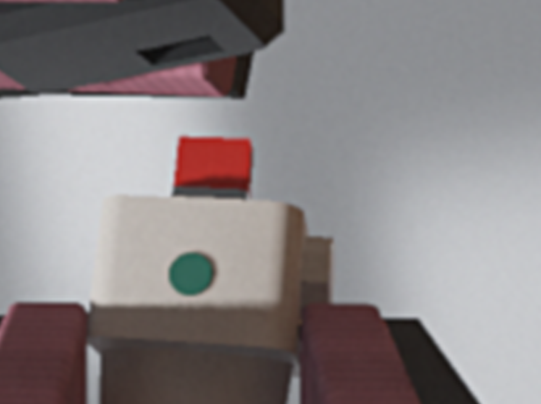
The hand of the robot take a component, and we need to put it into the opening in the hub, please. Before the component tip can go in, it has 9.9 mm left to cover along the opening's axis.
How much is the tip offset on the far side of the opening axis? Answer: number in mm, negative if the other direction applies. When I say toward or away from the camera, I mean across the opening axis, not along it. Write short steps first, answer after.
Tip at (216,141), opening at (180,51)
Gap along the axis ≈ 9.9 mm
Pushed straight in, it lands at (216,57)
Its miss has a component of 6.0 px farther from the camera
Scale that way ≈ 3.95 px/mm
Offset = 6.0 / 3.95 = 1.5 mm
Answer: 1.5

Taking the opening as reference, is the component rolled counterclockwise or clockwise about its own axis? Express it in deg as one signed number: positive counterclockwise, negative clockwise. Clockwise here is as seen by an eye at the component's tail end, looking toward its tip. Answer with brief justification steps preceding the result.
Across its tip, its midline runs from (180,140) to (252,143)
Matched to the opening, that would run from (183,144) to (249,138)
So it's rolled about 18° clockwise
Answer: -18

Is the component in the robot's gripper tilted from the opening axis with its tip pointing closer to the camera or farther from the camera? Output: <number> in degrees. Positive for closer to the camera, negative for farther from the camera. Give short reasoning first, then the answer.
Tip at (216,141)
20 mm back along its center line: (198,328)
If it were straight, that would be at (216,328)
The difference has a component of 1.1 px farther from the camera
At about 2.41 px/mm, that's 1.1 / 2.41 = 0.5 mm
Its tail end leans asin(0.5 / 20) = 1° that way, so its tip points closer to the camera
Answer: 1

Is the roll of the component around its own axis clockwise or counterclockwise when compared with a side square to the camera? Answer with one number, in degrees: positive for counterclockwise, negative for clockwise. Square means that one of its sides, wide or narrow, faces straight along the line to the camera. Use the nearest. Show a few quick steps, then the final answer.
Across its tip, its midline runs from (180,140) to (252,143)
Square to the camera, that would run from (179,138) to (253,145)
So it's rolled about 9° counterclockwise
Answer: 9

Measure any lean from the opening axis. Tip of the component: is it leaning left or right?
Right.

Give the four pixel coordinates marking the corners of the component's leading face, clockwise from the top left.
(177,135), (251,137), (254,148), (182,145)

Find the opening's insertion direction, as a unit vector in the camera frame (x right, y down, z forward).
[0.01, -0.91, 0.41]

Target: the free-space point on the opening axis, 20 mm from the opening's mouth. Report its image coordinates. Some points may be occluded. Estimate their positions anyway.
(178,228)

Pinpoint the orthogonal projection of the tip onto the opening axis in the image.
(179,136)

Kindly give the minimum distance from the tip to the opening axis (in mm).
4.2 mm
